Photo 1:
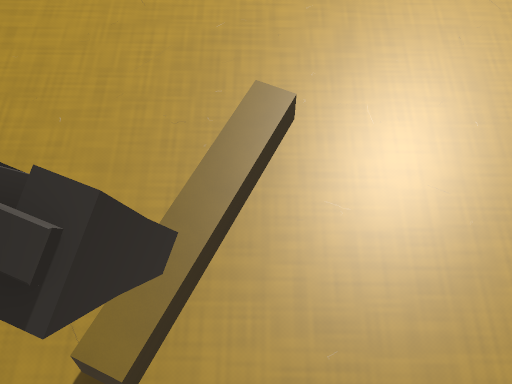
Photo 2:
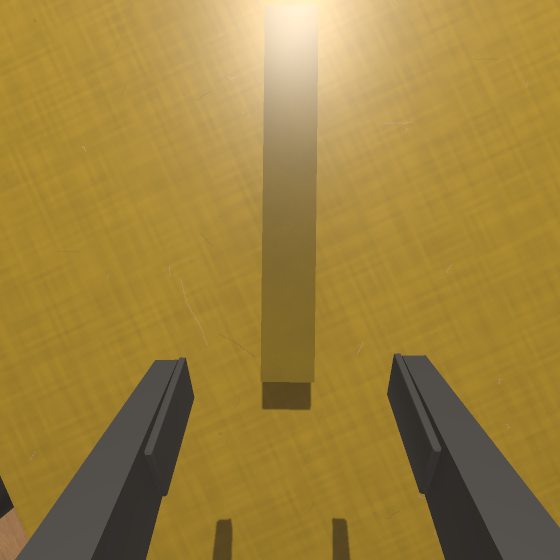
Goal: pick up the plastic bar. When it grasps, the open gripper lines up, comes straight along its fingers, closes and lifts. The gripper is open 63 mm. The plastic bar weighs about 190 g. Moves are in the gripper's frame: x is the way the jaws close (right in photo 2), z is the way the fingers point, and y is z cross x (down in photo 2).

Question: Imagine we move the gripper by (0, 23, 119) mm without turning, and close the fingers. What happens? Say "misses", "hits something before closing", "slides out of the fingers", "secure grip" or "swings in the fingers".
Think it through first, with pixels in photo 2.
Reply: Open fingertips: (239, 266) and (336, 264)
Their height above the table: 17 mm
Way in: clear.
The fingers overlap it by 17 mm from their tips.
Width at the pads: 33 mm
Once gripped, the pads press on it head-on.
Weight: about 190 g
Center of mass: (289, 198)
The pads can hold that.
Answer: secure grip
